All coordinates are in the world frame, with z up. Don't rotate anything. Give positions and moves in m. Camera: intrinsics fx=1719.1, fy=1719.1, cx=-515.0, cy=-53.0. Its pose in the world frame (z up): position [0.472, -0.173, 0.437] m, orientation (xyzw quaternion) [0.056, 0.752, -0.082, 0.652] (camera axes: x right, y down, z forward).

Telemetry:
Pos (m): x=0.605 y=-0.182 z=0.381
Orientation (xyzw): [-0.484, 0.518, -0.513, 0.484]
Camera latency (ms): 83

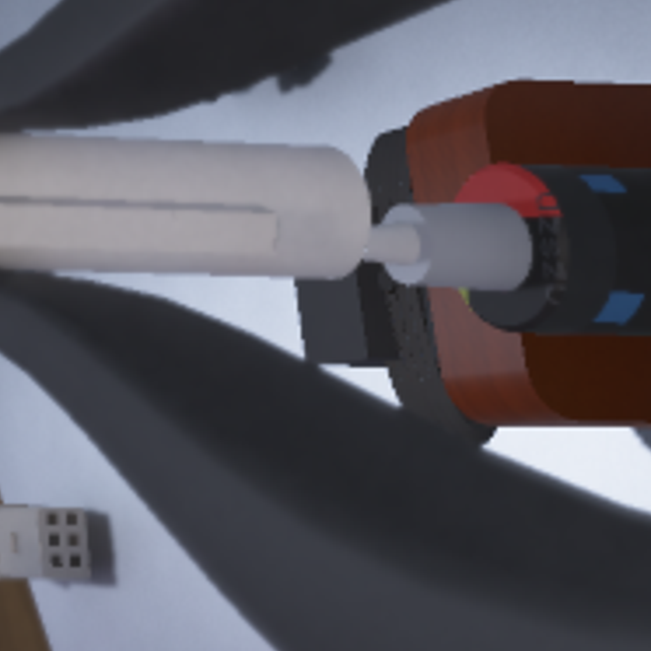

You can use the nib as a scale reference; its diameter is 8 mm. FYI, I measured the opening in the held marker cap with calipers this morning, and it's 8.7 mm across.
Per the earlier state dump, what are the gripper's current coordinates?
x=0.605 y=-0.182 z=0.381
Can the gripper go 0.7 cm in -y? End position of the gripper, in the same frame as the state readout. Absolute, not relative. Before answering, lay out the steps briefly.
Now at x=0.605 y=-0.182 z=0.381
Move by x=0.000 y=-0.007 z=0.000
x: 0.605 + 0.000 = 0.605
y: -0.182 - 0.007 = -0.189
z: 0.381 + 0.000 = 0.381
So: x=0.605 y=-0.189 z=0.381
